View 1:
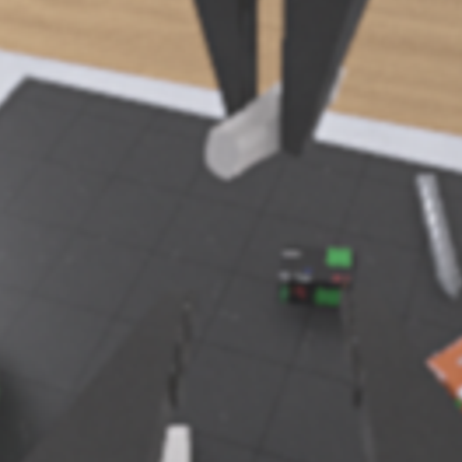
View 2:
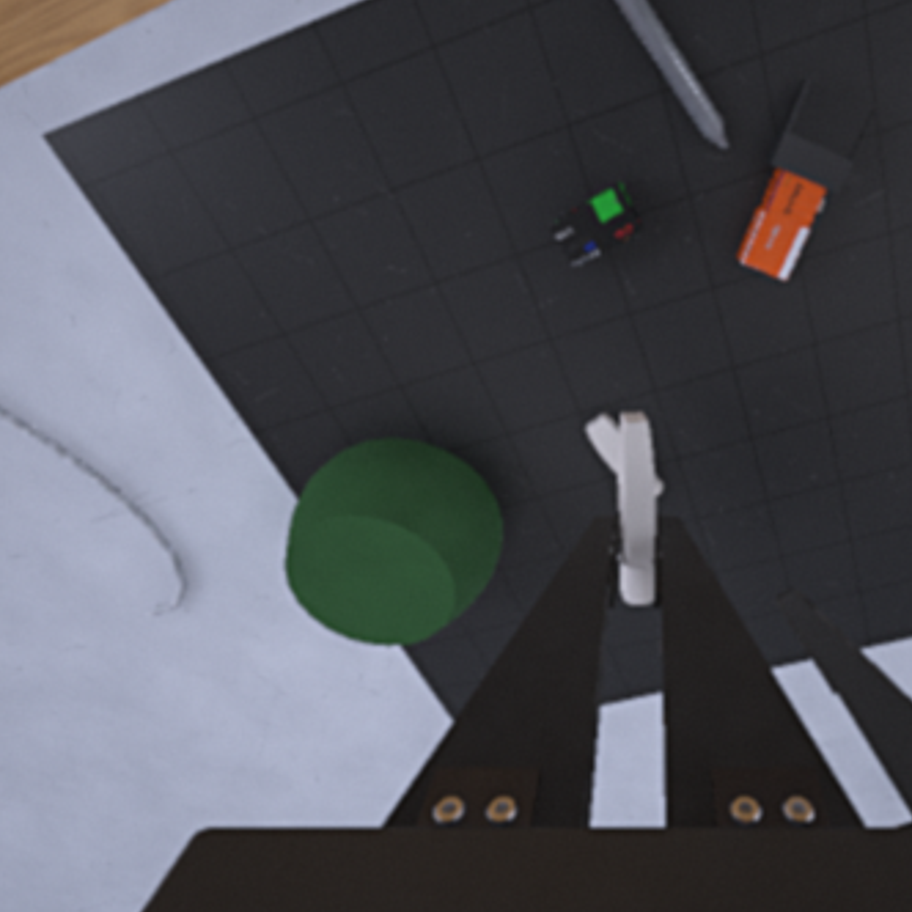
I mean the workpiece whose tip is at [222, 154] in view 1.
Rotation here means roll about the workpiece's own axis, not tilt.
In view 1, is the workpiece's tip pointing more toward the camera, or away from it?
Toward

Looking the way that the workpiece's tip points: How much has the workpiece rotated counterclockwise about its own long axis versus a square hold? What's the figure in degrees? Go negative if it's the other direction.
9

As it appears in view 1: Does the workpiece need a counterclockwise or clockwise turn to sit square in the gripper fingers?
Counterclockwise

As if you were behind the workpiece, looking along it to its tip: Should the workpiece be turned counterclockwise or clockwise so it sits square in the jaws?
Clockwise
